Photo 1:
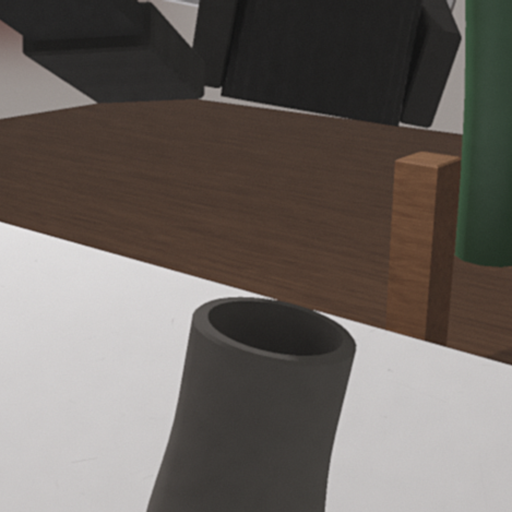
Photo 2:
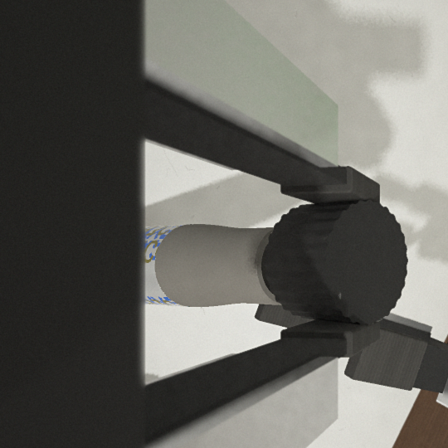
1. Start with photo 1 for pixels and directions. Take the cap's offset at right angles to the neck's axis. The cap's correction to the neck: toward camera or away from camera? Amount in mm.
Toward camera, 27.9 mm.
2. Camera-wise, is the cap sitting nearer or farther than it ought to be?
farther
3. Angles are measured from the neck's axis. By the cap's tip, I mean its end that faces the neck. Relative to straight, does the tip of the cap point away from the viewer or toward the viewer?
toward
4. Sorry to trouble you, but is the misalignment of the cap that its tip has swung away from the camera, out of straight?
No
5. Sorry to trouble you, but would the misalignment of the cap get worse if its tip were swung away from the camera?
No
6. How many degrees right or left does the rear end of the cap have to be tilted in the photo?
2° right.
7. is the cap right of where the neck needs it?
no
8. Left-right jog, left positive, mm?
-2.0 mm
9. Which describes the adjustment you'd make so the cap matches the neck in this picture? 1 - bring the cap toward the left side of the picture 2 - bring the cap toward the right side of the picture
2
